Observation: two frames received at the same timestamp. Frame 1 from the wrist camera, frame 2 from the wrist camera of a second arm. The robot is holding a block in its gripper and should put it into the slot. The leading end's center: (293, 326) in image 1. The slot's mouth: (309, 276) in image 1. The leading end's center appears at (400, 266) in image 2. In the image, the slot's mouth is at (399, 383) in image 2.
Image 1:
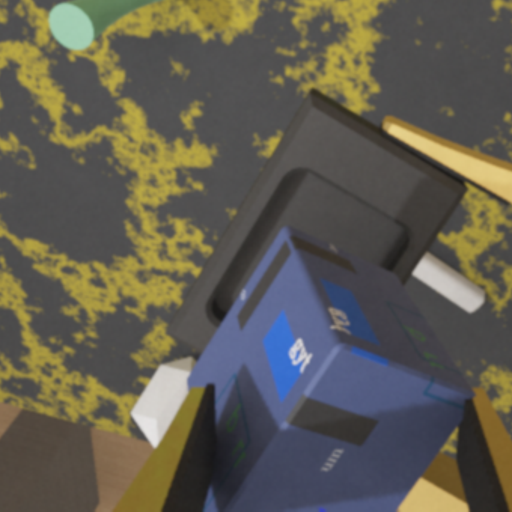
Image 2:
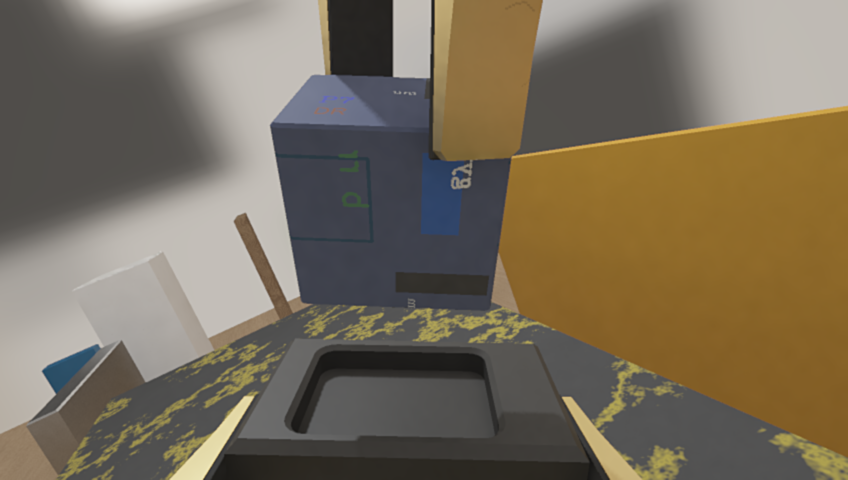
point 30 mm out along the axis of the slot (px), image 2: (399, 281)
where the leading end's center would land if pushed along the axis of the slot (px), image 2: (400, 378)
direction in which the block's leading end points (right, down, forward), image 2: [-0.02, 0.82, 0.57]
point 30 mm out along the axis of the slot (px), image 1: (303, 326)
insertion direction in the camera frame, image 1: [-0.02, -0.21, 0.98]

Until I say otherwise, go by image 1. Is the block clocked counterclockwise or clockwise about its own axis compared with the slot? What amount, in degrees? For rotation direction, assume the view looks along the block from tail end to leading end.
clockwise, 1 deg
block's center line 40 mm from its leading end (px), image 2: (398, 115)

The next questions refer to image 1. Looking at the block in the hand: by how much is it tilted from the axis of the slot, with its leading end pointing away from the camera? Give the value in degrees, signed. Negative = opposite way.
-7

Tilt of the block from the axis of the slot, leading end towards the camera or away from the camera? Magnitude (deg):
towards, 7 deg
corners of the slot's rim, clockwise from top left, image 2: (322, 346), (483, 349), (502, 434), (285, 429)

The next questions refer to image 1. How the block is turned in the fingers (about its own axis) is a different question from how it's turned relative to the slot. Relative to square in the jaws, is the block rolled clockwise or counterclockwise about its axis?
clockwise
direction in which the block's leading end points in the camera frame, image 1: [-0.30, -0.36, 0.89]

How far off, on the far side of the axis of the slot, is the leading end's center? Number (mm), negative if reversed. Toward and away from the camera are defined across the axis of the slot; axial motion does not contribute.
-1
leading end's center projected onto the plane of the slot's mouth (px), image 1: (301, 271)
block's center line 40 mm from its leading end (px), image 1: (341, 455)
